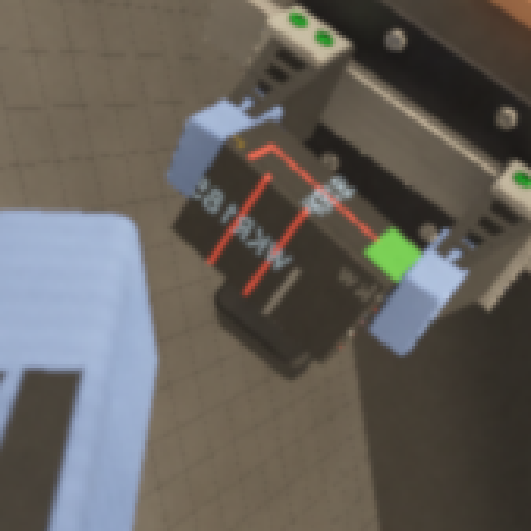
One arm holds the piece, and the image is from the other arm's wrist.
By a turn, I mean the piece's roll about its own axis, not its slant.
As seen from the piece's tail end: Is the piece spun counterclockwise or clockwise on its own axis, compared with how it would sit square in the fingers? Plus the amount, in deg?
Counterclockwise, 6°
